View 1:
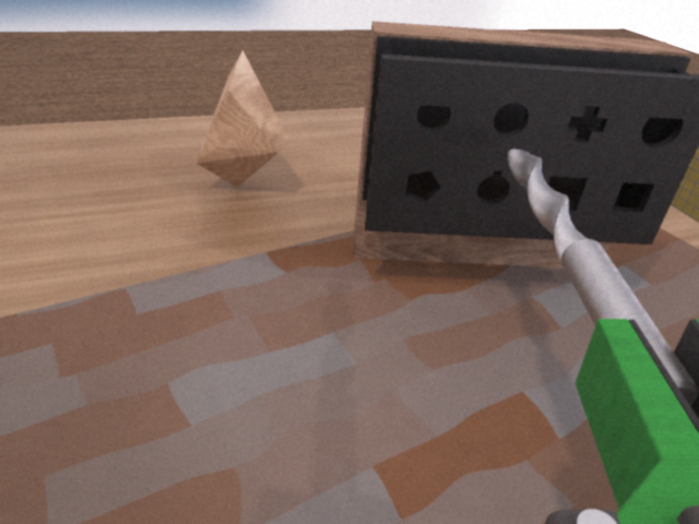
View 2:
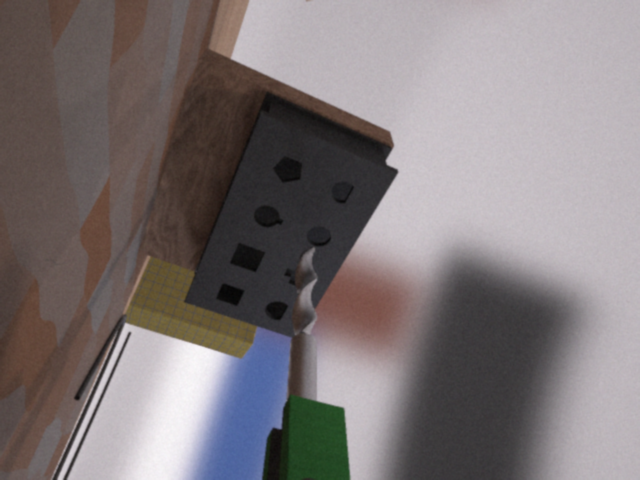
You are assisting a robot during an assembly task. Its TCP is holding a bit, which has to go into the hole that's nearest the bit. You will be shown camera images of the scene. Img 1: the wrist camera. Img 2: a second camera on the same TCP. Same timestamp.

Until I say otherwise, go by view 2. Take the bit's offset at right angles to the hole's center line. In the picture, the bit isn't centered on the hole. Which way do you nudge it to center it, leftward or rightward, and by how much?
Rightward, 5 mm
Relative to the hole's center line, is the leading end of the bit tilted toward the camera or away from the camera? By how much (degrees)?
away, 0.8°
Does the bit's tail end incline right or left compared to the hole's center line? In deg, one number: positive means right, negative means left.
+0.3
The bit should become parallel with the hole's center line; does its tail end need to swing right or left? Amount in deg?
left, 0.3°
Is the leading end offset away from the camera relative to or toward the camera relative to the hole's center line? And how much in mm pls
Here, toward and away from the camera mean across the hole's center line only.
toward, 2 mm
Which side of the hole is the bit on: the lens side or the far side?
the lens side
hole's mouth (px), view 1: (511, 119)
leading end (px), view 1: (521, 156)
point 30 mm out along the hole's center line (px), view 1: (538, 159)
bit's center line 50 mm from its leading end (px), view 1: (577, 249)
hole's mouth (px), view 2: (318, 236)
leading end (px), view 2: (307, 253)
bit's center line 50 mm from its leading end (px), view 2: (303, 337)
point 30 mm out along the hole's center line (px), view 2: (318, 277)
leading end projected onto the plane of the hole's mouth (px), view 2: (308, 232)
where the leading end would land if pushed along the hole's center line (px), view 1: (507, 135)
